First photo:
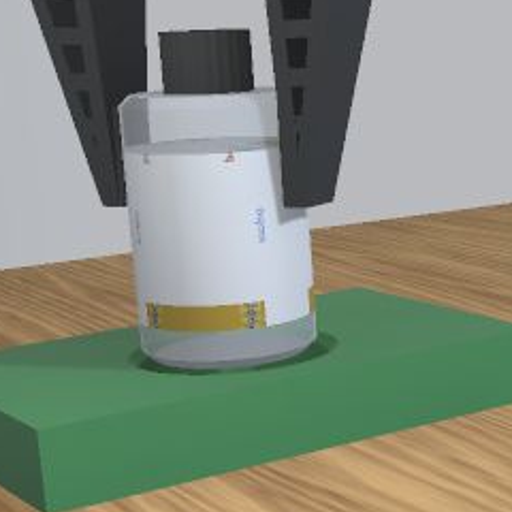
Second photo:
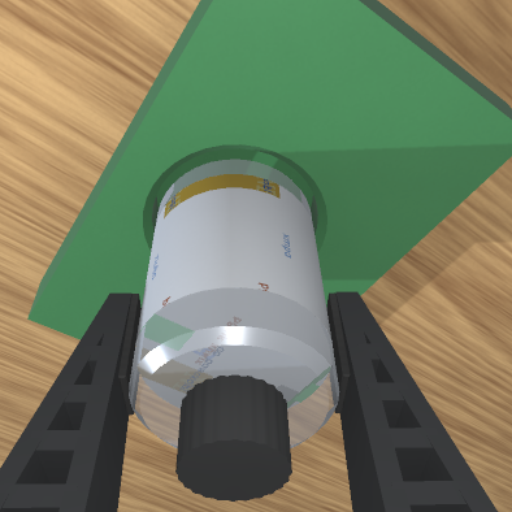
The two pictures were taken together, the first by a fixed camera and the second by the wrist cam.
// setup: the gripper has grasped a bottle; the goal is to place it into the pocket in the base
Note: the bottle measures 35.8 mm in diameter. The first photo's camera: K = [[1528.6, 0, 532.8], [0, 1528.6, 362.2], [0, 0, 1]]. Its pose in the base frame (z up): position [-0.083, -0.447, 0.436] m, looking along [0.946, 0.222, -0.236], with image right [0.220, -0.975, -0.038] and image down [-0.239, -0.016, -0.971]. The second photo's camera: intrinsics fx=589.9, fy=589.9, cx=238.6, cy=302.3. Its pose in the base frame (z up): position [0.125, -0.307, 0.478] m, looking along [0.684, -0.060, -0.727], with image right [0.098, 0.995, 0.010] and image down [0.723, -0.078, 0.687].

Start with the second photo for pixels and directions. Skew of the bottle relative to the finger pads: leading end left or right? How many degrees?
0 deg

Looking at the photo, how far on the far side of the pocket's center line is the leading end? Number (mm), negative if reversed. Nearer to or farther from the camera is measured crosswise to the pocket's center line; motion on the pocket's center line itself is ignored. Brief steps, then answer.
The second photo: leading end at [234, 223], pocket at [235, 228]
The first photo: leading end at [230, 350], pocket at [234, 349]
Let g be the gap along the axis, d the offset away from the second photo's camera, and s the offset to the right in the second photo
s ≈ -0.1 mm
In the second photo it looks -1.2 mm out along the axis: 0.59 g + 0.81 d = -1.2
In the first photo it looks -0.1 mm out along the axis: 0.98 g + 0.19 d + 0.11 s = -0.1
Solving: g = 0.2 mm, d = -1.6 mm
Answer: -1.6

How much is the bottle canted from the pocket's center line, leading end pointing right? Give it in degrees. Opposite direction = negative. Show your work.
Leading end at [234, 223]
50 mm back along its center line: [234, 393]
If it were straight, that would be at [235, 393]
The difference has a component of 1.6 px left
At about 5.79 px/mm, that's 1.6 / 5.79 = 0.3 mm
Its tail end leans asin(0.3 / 50) = 0° that way
Answer: 0

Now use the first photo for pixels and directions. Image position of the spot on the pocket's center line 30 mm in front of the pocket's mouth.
[221, 207]

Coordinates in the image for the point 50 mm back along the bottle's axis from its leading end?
[210, 108]

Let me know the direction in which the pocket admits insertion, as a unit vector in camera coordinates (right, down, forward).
[0.04, 0.97, 0.24]

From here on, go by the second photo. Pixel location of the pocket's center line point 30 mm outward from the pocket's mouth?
[235, 317]

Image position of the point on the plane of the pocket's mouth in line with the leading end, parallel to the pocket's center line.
[234, 222]

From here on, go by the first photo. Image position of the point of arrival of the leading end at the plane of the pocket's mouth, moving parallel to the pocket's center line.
[230, 351]
